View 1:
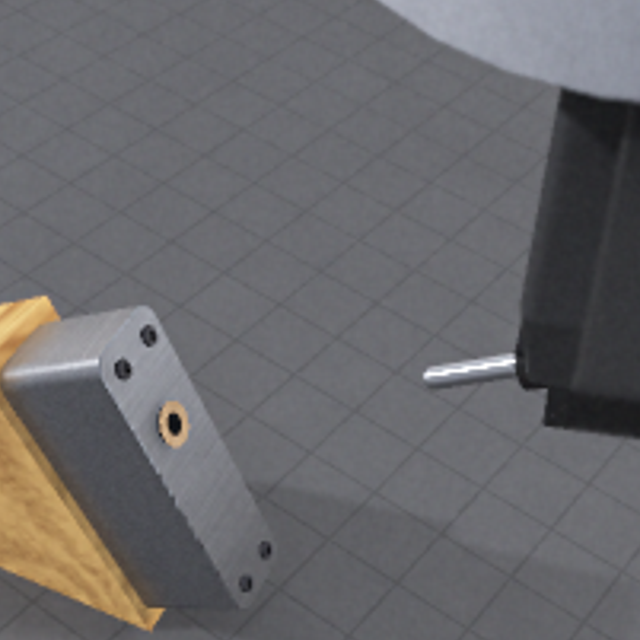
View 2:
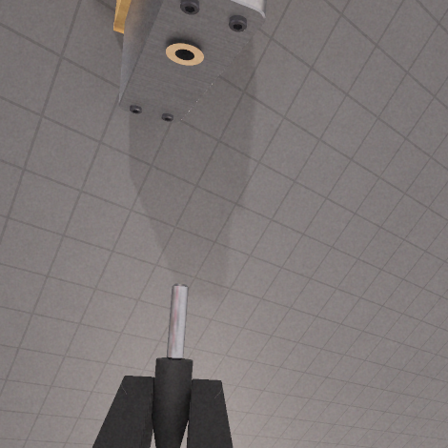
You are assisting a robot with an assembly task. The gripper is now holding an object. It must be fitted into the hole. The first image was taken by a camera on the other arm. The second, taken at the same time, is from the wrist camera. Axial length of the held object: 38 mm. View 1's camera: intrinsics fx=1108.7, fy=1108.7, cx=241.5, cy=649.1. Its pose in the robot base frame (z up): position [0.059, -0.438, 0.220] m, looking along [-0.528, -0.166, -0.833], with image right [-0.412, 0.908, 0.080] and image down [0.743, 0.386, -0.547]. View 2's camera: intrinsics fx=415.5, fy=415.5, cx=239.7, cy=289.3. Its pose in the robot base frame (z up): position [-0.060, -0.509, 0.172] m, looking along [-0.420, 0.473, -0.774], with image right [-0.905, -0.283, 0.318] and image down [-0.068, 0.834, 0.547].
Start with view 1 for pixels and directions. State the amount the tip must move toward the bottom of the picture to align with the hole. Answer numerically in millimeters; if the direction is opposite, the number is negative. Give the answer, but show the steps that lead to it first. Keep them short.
Tip at (428, 379), hole at (174, 423)
Gap along the axis ≈ 55.9 mm
Pushed straight in, it lands at (174, 406)
Its miss has a component of 17.0 px toward the top of the picture
Scale that way ≈ 5.08 px/mm
Offset = 17.0 / 5.08 = 3.3 mm
Final answer: 3.3
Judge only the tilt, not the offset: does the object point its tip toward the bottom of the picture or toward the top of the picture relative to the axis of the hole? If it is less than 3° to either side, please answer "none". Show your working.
Tip at (428, 379)
10 mm back along its center line: (481, 370)
If it were straight, that would be at (482, 373)
The difference has a component of 2.7 px toward the top of the picture
At about 6.15 px/mm, that's 2.7 / 6.15 = 0.4 mm
Its tail end leans asin(0.4 / 10) = 2° that way, so its tip points toward the bottom of the picture
Final answer: none
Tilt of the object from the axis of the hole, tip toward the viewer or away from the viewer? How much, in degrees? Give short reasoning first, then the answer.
If it were straight, the object would be seen about 64° from end-on
It's seen about 61° from end-on
Its tail end leans 64 - 61 = 3° toward the viewer, so its tip points away from the viewer
Final answer: 3° away
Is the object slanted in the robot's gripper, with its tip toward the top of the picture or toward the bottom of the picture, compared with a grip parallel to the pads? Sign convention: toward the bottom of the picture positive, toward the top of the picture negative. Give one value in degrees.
0
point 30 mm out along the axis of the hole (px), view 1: (300, 411)
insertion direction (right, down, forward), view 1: [-0.82, -0.04, 0.58]
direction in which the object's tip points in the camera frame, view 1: [-0.78, -0.01, 0.63]
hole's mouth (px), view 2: (184, 54)
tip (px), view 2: (180, 284)
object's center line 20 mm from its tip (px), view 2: (174, 368)
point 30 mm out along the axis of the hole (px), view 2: (175, 177)
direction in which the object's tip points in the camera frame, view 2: [0.07, -1.00, 0.07]
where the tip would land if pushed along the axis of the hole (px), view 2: (197, 53)
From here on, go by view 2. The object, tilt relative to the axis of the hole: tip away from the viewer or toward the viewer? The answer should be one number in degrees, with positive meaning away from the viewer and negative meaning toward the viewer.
4
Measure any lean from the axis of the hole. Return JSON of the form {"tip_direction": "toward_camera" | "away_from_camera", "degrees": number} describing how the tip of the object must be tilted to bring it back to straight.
{"tip_direction": "toward_camera", "degrees": 4}
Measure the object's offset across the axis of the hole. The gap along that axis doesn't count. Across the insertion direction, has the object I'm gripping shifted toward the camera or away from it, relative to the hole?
It has shifted toward the camera.
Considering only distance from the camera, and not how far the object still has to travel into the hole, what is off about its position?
It is too close to the camera
